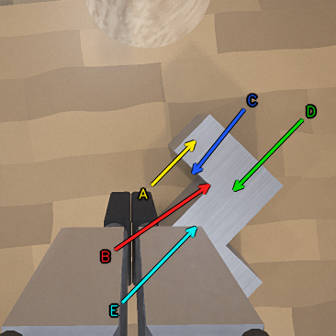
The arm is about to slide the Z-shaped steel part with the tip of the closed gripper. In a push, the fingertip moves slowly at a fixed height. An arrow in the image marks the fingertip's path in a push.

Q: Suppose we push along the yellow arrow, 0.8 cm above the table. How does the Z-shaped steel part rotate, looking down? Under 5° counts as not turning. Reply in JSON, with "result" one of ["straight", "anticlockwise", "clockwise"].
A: {"result": "clockwise"}
